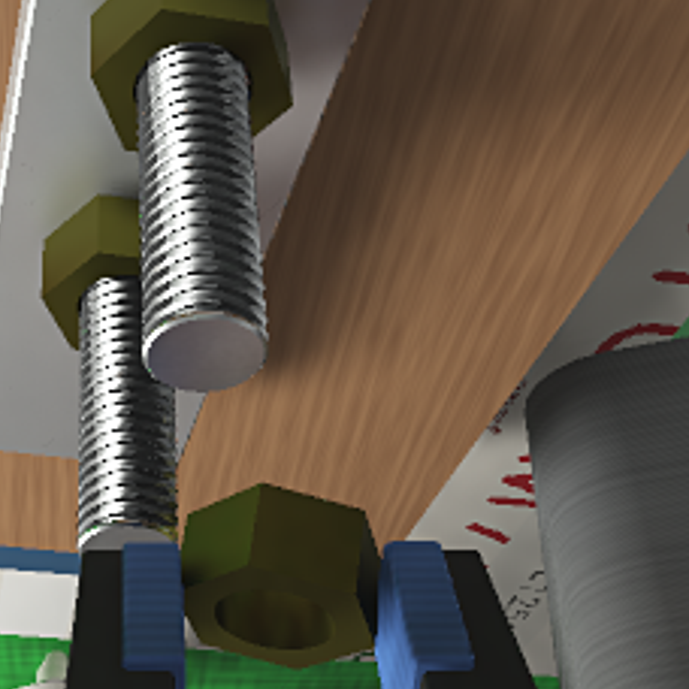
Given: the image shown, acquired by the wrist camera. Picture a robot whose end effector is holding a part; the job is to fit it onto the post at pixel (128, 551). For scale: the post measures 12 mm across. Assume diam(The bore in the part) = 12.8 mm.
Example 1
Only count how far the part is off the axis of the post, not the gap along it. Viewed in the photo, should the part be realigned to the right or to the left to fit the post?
Left
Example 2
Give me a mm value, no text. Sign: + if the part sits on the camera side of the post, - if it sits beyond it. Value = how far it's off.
5.2
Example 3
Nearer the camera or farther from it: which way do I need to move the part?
Farther from it.
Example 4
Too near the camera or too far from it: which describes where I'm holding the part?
Too near the camera.
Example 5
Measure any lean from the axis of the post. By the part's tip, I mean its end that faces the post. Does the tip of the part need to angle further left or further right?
Further left
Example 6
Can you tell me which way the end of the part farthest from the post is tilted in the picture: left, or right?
Left
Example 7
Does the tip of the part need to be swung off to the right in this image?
No.
